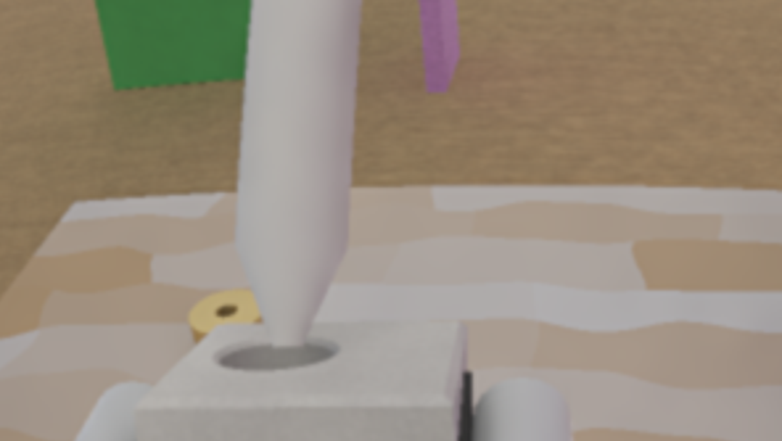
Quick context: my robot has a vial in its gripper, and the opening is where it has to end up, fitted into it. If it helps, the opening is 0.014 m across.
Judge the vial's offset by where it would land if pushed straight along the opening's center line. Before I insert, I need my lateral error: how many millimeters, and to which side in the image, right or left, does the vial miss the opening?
1.4 mm, right
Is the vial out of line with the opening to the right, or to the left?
right
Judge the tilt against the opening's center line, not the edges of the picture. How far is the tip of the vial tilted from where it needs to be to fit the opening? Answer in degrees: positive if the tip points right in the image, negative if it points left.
-5.8°
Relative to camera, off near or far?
Near
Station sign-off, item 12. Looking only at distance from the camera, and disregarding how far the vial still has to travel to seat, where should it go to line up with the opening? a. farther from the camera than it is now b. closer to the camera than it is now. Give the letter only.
a
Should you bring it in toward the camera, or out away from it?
Out away from it
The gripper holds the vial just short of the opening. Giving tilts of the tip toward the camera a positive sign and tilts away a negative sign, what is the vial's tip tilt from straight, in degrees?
+18.2°
